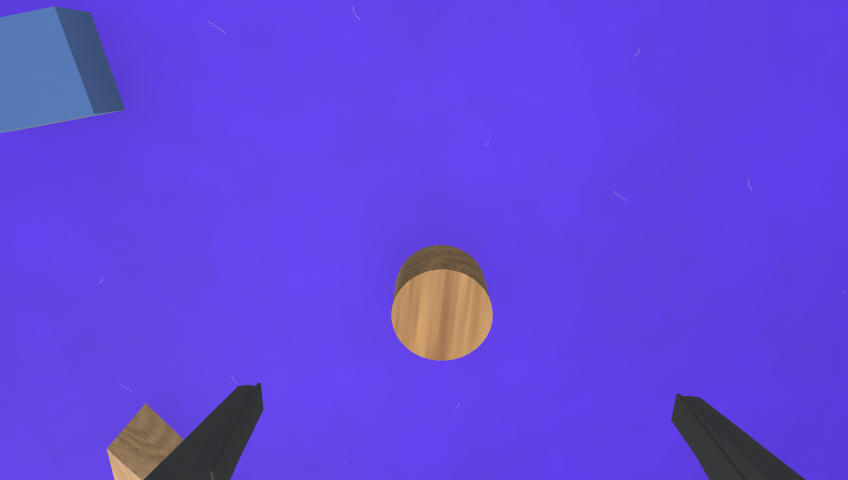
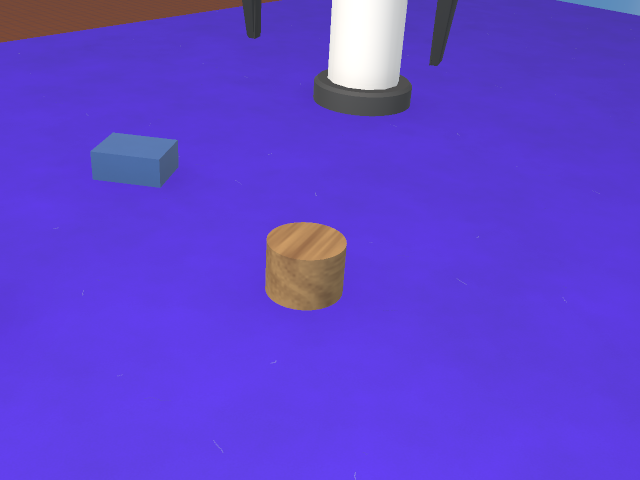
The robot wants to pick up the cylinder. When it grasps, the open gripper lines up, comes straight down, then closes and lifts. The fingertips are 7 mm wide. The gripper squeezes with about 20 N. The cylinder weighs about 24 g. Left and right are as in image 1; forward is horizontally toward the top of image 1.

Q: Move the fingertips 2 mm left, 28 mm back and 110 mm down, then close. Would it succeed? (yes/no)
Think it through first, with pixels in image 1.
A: Open fingertips: (341, 296) and (543, 301)
Their height above the table: 12 mm
Way in: clear.
The fingers overlap it by 17 mm from their tips.
Width at the pads: 40 mm
Once gripped, the pads press on it head-on.
Weight: about 24 g
Center of mass: (441, 300), 0 mm horizontally from the middle of where it's gripped
The pads can hold that.
Answer: yes
